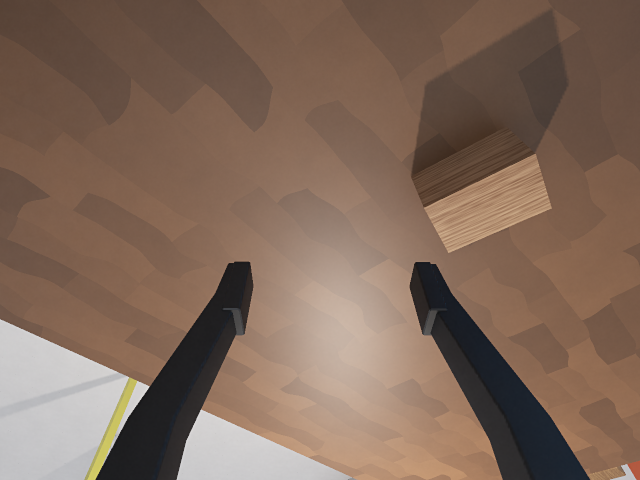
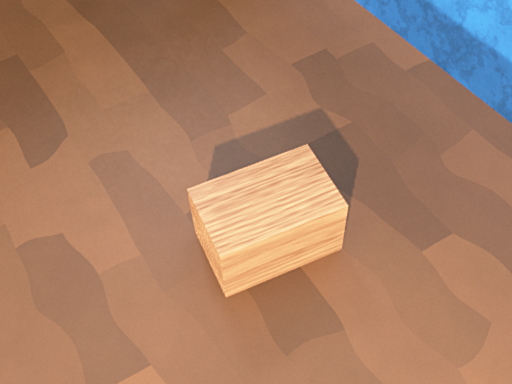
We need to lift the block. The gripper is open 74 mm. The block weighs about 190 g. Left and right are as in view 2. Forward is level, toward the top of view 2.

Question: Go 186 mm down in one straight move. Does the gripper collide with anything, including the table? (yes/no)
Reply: no
